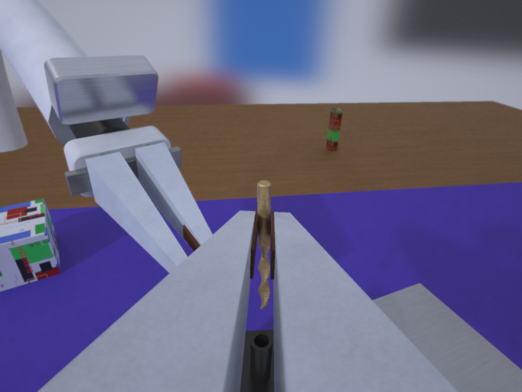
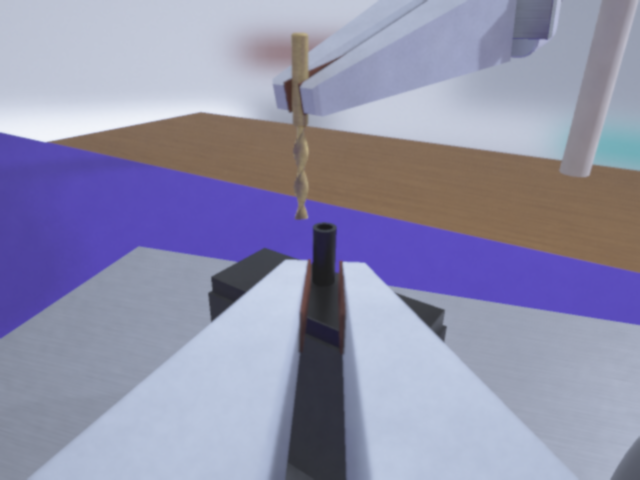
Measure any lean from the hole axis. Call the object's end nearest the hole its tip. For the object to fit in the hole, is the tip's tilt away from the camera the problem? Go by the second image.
Yes
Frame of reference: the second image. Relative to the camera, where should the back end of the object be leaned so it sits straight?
Away from the camera
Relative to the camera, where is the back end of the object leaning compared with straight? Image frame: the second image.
Toward the camera
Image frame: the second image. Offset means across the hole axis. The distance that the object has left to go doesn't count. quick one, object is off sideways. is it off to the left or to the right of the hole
to the left
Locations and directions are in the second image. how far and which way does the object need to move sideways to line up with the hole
9.6 mm right
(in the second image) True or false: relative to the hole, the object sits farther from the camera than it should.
False
